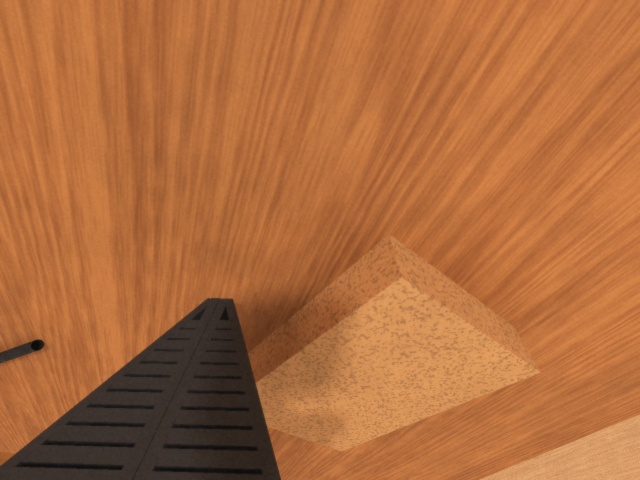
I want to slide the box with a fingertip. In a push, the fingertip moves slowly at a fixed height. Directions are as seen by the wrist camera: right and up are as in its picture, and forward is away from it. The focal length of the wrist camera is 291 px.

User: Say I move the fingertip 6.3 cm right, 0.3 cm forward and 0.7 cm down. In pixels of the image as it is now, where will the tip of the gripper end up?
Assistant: [383, 321]

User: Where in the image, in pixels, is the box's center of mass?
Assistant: [359, 370]

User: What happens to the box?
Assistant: It slides, and turns clockwise by about 25° (seen from above).

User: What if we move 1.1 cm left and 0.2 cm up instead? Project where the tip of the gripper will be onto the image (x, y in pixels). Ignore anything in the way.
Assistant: [195, 300]
